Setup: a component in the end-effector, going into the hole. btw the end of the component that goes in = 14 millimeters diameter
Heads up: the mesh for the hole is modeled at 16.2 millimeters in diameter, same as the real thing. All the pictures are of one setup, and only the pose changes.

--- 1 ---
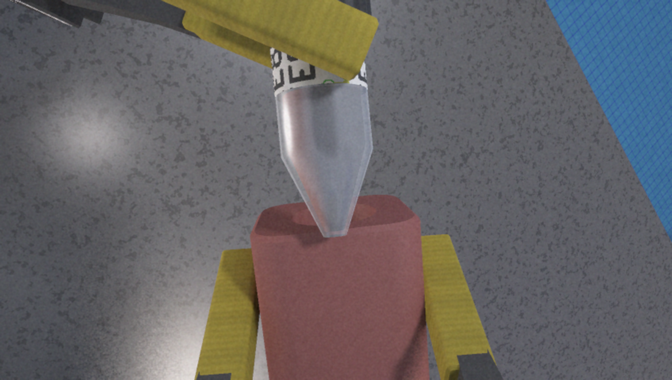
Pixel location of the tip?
[335, 235]
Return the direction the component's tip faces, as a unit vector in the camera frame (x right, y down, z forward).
[0.10, 1.00, 0.00]

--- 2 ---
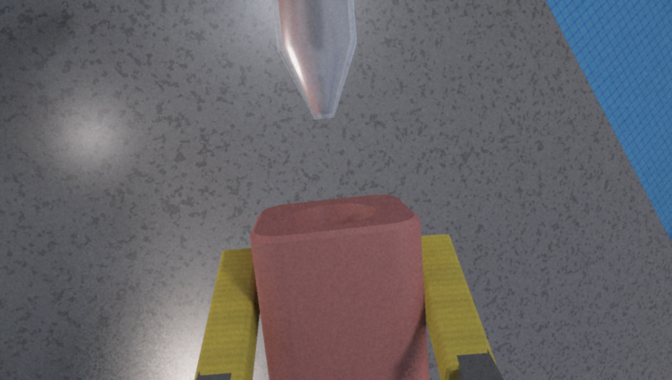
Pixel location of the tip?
[324, 118]
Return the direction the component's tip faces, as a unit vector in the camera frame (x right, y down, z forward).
[0.09, 0.98, 0.19]

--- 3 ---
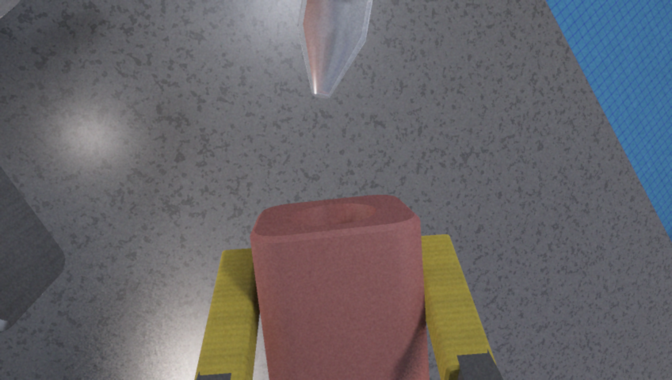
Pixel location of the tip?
[320, 96]
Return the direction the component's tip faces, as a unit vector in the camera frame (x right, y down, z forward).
[-0.17, 0.99, 0.00]
